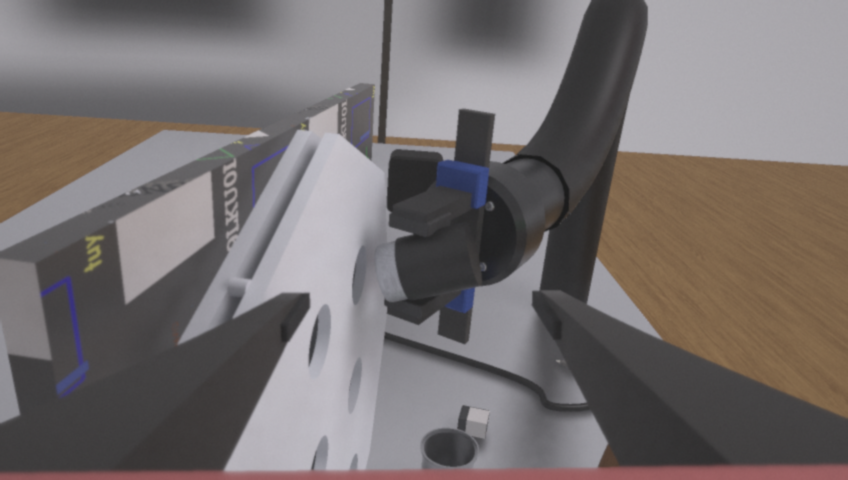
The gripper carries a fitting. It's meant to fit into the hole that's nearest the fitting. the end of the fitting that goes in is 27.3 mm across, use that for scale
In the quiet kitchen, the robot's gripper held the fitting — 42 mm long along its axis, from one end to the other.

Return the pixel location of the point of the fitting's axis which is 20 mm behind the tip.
(425, 264)

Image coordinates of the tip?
(384, 273)

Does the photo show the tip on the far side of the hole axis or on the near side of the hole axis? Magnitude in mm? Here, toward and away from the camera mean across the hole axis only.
Unclear from this view: somewhere between 4.0 mm to the near side and 6.0 mm to the far side. A closer look or another angle would help.

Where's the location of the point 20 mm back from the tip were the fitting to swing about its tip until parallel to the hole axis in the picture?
(427, 279)

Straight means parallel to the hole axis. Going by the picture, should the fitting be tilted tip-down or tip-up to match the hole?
tip-up

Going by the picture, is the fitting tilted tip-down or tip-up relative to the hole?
tip-down

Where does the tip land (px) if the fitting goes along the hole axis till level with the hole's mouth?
(361, 270)

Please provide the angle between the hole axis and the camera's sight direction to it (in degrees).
78

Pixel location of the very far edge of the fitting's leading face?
(392, 273)

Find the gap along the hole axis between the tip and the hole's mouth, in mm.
11.0

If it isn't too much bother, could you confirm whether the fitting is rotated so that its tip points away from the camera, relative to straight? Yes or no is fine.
Yes

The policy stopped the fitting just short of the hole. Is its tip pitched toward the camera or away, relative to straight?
Its tip is pitched away from the camera.

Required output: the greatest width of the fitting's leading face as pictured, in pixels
56

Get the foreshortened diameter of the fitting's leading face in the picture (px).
16

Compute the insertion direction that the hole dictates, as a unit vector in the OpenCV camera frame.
[-0.99, -0.12, 0.11]

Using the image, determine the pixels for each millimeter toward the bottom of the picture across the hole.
2.2

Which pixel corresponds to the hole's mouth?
(359, 275)
